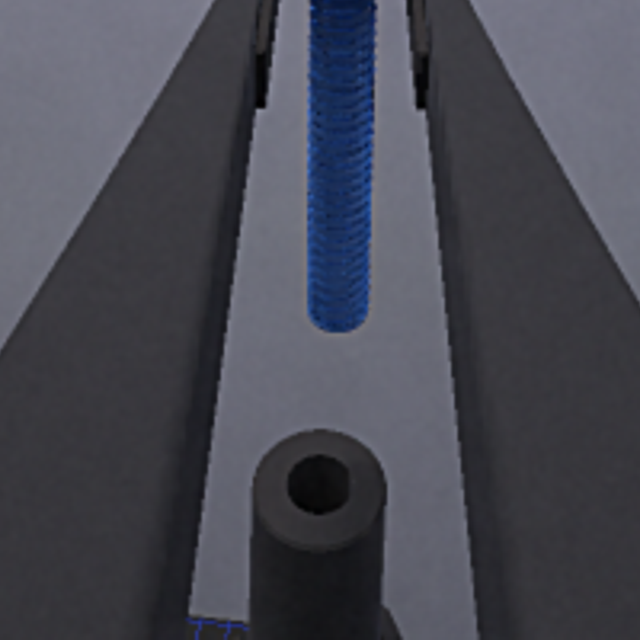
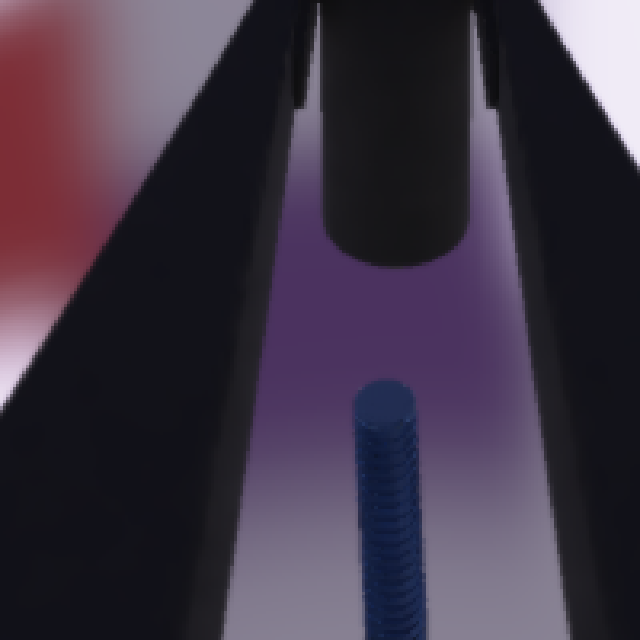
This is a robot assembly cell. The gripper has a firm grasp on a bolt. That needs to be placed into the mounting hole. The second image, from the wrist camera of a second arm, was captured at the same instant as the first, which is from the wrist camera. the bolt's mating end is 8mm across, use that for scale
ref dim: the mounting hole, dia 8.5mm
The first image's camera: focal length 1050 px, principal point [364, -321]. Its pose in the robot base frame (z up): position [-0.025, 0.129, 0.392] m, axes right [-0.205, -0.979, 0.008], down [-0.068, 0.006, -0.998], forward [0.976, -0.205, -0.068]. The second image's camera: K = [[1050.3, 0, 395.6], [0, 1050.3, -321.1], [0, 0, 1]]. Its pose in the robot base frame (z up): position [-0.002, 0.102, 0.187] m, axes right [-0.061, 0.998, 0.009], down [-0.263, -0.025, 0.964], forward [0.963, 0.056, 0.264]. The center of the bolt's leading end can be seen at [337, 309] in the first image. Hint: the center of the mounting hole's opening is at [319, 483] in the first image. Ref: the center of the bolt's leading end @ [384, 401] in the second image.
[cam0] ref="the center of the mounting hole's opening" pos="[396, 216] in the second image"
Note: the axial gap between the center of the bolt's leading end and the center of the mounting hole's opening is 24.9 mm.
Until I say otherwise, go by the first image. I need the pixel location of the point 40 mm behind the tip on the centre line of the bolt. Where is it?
[342, 24]
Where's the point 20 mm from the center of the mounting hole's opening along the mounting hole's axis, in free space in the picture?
[324, 343]
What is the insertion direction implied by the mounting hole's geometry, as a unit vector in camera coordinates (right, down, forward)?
[-0.04, 0.99, 0.14]
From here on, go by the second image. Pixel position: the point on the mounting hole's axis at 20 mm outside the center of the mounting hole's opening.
[396, 363]
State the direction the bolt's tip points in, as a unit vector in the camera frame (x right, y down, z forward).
[-0.04, -0.99, -0.09]
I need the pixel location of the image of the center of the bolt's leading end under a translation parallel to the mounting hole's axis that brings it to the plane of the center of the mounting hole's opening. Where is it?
[384, 219]
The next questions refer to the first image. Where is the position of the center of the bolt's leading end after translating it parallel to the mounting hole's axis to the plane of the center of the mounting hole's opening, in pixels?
[330, 484]
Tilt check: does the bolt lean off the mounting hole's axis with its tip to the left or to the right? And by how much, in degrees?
Right, 1°
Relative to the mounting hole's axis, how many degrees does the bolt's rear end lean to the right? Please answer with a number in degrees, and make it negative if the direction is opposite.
-1
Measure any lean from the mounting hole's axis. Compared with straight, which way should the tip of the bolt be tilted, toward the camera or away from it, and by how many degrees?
Toward the camera, 6°
